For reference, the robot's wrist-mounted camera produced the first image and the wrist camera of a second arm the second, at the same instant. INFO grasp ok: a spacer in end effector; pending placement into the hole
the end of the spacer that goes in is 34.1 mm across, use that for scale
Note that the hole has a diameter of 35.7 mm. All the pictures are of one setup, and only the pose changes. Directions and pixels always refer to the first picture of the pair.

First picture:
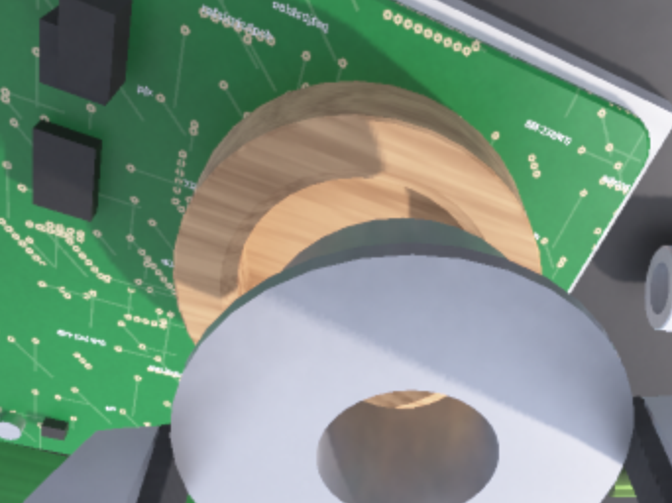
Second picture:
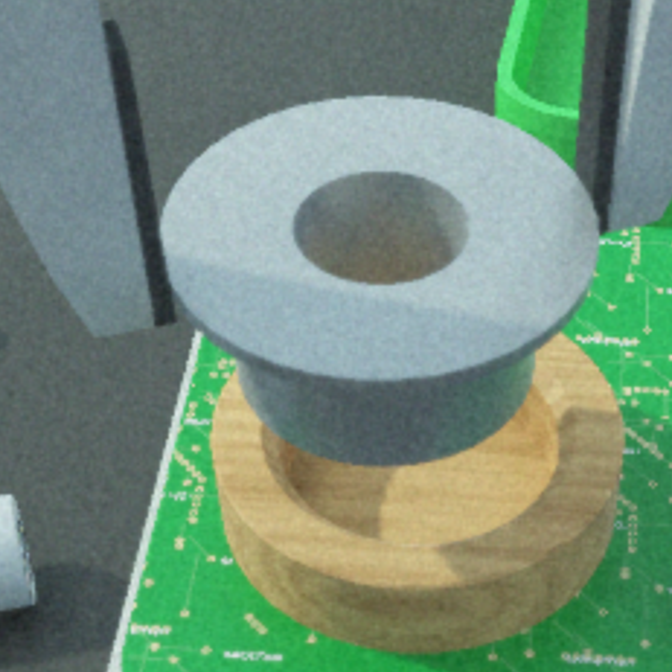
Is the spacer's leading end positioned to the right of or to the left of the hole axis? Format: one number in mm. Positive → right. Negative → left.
4.9
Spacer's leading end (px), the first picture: [401, 350]

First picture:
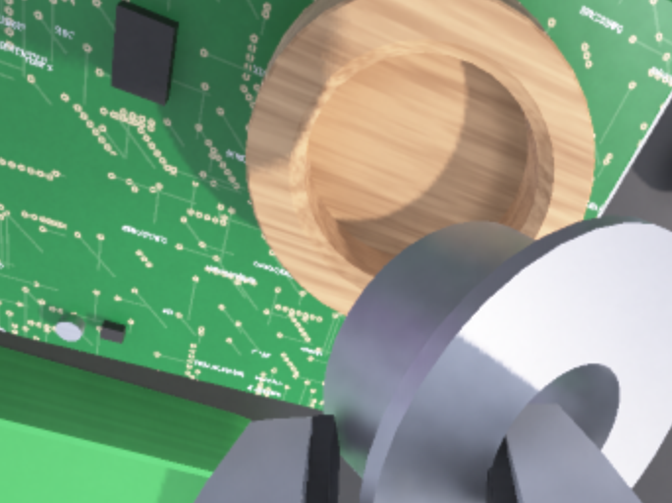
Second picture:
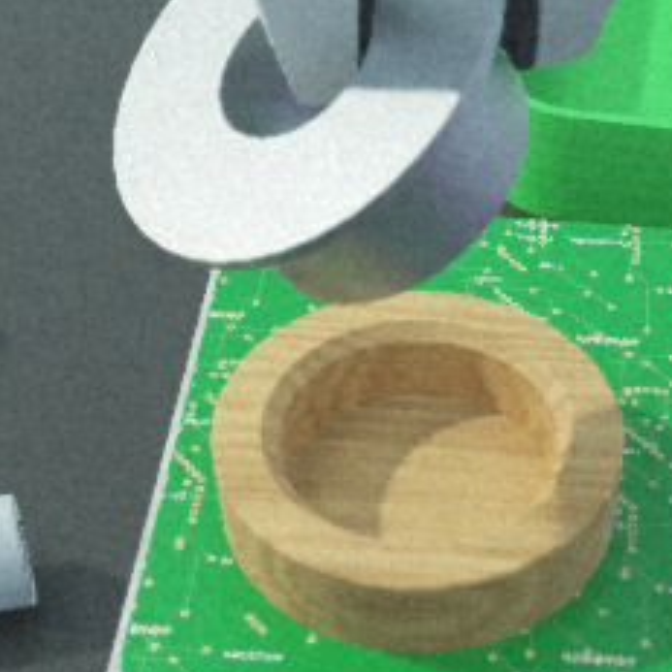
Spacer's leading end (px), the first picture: [447, 362]

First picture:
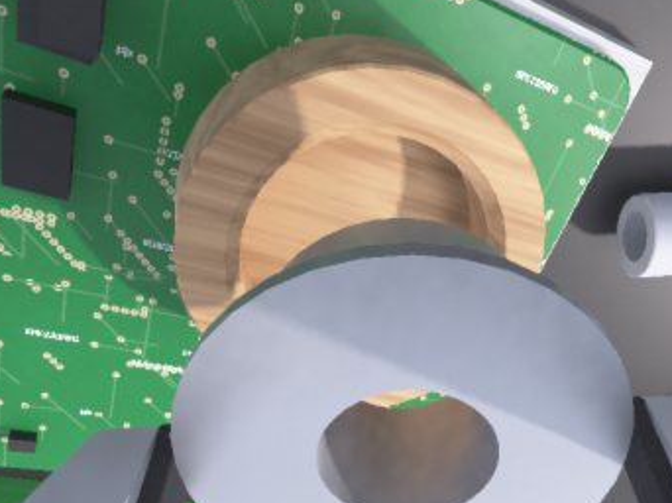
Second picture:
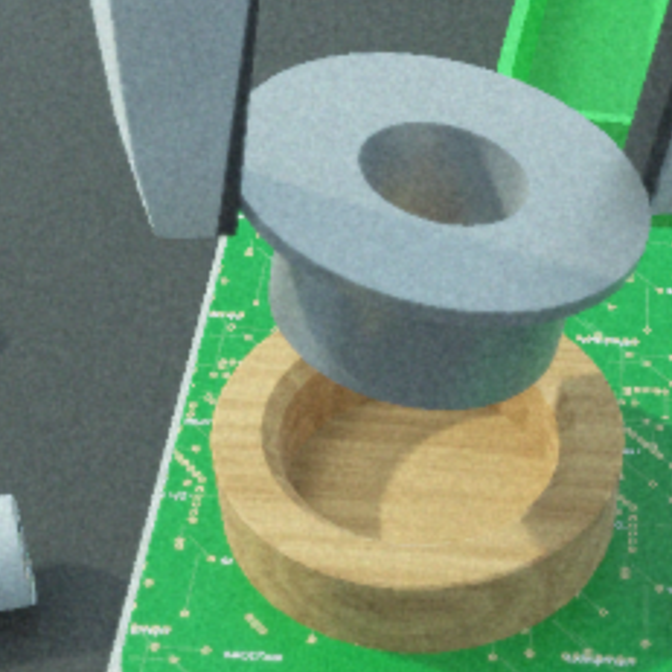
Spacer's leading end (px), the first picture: [401, 350]
